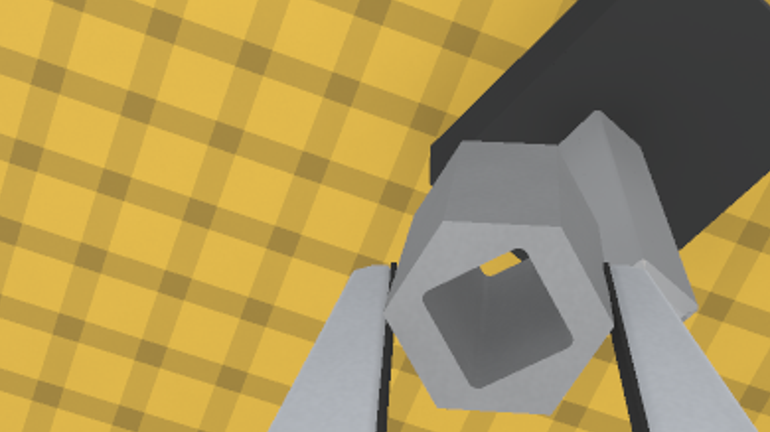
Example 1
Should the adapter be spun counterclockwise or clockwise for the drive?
Counterclockwise
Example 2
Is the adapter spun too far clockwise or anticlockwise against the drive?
clockwise
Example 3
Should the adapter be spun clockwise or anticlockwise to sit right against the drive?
anticlockwise
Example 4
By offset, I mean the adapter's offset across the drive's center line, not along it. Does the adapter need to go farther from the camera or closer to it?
Farther from the camera, by 22.8 mm.
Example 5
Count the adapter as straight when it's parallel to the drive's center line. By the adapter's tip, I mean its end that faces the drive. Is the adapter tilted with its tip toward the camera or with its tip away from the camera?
It's tilted 10.0° with its tip away from the camera.
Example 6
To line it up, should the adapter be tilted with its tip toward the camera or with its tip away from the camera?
Tilt it 10.0° with its tip toward the camera.
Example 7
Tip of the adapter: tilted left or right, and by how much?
Right by 2.1°
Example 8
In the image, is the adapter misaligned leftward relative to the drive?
Yes
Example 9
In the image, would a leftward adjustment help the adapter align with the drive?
No
